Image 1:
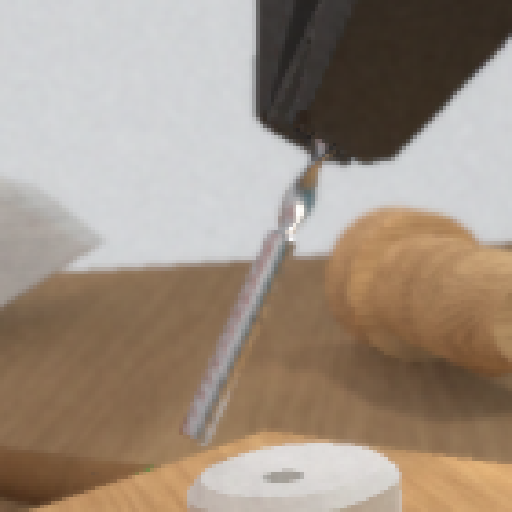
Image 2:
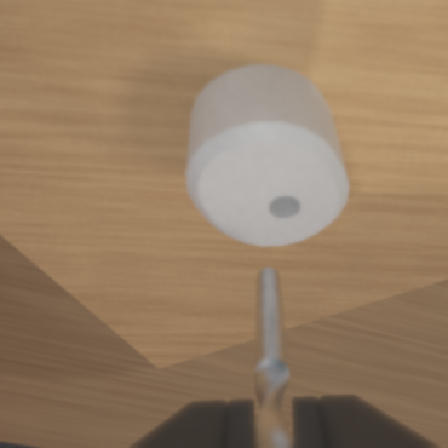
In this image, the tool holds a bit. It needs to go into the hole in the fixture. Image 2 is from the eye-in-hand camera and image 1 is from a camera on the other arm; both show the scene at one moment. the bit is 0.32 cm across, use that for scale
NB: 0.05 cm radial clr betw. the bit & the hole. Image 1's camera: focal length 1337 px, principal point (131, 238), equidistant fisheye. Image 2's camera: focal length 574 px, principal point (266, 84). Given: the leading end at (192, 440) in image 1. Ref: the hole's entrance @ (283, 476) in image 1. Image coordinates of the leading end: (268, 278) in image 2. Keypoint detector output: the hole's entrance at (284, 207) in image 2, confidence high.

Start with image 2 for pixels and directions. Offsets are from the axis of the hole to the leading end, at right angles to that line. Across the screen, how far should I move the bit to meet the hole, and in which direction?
2.9 mm to the right
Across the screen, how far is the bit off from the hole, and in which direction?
2.9 mm to the left
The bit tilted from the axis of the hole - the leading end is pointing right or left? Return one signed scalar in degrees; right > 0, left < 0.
0.0
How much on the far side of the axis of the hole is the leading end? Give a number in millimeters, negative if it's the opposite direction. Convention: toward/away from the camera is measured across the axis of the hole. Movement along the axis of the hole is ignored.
8.1
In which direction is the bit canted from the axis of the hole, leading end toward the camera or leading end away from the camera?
away
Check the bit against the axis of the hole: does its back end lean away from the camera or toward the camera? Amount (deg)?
toward, 31.6°
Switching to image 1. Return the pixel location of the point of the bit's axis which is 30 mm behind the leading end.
(316, 161)
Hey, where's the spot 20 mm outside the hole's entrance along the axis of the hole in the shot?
(269, 275)
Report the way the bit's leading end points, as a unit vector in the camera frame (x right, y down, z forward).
[-0.41, 0.90, -0.10]
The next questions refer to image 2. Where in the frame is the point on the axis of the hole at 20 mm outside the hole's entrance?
(300, 358)
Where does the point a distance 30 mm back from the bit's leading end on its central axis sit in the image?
(274, 437)
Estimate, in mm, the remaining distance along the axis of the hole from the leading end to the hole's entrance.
4.6 mm
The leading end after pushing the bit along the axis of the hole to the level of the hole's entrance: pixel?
(266, 249)
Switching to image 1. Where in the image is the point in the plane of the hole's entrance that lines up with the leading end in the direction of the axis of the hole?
(195, 485)
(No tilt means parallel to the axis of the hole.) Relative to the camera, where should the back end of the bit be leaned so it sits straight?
Toward the camera
